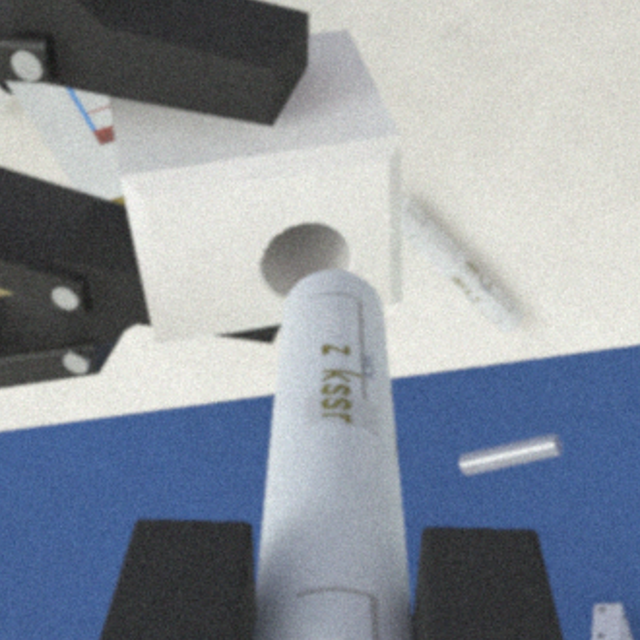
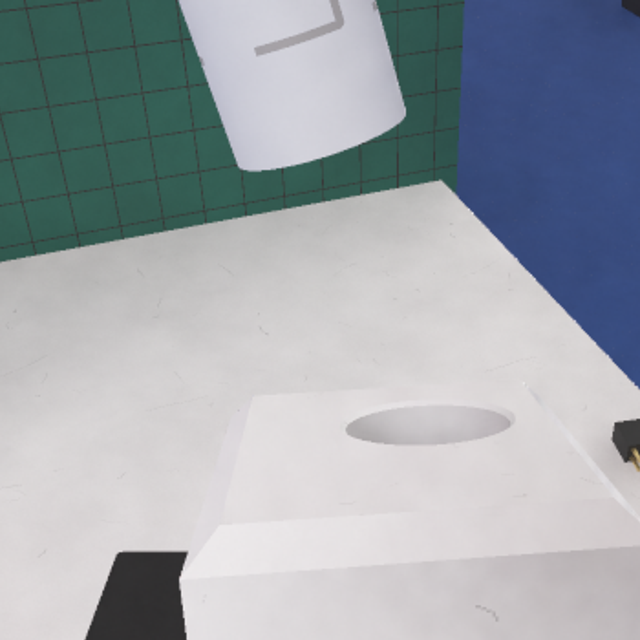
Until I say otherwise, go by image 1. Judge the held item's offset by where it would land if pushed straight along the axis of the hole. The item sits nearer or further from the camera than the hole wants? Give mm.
Nearer, 7.1 mm.
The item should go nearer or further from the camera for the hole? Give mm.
Further, 7.1 mm.
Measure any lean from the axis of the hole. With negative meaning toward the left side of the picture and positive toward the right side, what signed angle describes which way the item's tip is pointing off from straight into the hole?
+7.8°
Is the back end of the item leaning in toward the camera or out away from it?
toward
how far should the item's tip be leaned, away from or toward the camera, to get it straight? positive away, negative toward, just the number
-16.1°
